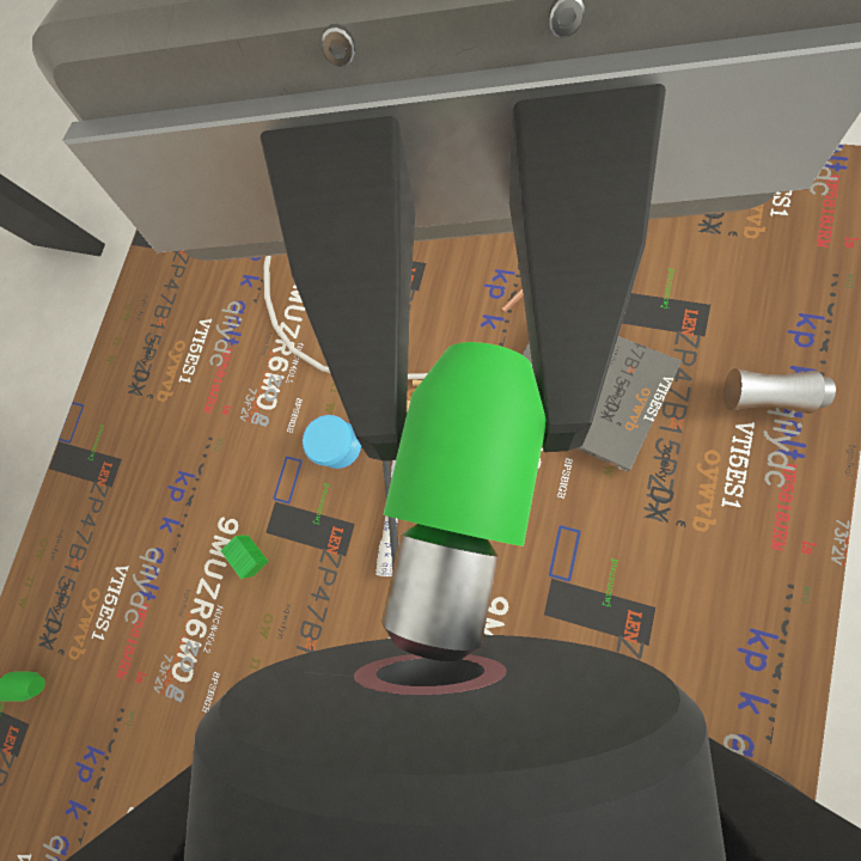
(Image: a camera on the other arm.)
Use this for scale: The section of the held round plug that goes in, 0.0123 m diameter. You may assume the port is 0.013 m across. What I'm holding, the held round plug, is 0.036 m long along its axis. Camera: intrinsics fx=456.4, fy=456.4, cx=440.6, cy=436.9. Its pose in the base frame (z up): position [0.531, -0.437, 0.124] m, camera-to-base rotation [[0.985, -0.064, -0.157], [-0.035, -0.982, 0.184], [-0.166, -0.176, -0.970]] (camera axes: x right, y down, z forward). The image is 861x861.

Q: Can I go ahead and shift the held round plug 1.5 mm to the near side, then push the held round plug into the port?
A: Not yet. That move goes the wrong way. Tilt the held round plug's tail end 13.8 degrees left and 3.7 degrees to the far side, pivoting on its tip. Move the held round plug 1.5 mm to the far side. Then guide it straight in.
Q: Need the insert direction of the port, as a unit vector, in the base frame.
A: [0.00, -1.00, 0.05]
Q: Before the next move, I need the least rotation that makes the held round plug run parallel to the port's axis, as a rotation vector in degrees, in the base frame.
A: [-1, 1, 14]
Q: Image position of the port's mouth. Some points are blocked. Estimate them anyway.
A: [430, 670]
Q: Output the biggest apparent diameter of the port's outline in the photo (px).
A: 108 px
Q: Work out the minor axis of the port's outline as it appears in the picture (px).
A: 29 px
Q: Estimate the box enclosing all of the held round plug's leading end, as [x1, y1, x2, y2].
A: [392, 635, 463, 661]
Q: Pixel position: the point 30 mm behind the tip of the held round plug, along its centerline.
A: [478, 407]
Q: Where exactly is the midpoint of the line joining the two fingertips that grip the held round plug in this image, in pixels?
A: [472, 447]
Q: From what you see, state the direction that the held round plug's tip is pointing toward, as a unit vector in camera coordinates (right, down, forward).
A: [-0.21, 0.96, -0.17]
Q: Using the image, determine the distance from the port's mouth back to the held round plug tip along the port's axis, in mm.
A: 2.9 mm
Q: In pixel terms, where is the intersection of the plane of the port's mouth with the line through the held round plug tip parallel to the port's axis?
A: [428, 674]
